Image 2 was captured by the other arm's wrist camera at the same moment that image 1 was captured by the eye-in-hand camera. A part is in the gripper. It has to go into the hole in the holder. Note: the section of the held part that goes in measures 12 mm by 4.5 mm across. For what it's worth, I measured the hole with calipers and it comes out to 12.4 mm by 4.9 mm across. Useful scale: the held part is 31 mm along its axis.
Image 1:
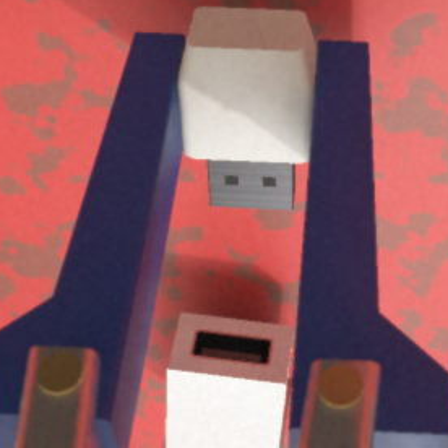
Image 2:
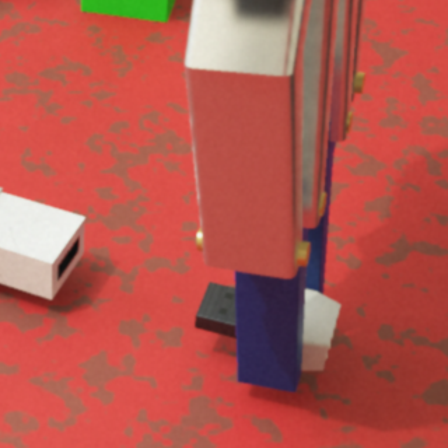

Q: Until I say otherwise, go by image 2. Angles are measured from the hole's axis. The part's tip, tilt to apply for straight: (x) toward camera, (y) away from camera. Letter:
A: y
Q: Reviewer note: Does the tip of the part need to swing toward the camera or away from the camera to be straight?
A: The tip needs to swing 2.9° away from the camera.
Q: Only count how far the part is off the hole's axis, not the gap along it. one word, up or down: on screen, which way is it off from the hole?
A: down
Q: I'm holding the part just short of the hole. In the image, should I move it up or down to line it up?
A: up
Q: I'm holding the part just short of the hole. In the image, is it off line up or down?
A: down
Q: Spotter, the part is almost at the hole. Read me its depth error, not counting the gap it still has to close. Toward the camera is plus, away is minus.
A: +1 mm
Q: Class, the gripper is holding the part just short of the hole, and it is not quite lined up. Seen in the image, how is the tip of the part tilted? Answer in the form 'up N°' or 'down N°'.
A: down 3.3°
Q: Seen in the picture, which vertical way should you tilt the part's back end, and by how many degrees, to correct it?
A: Down, 3.3°
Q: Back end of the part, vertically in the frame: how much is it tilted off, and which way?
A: 3.3°, up
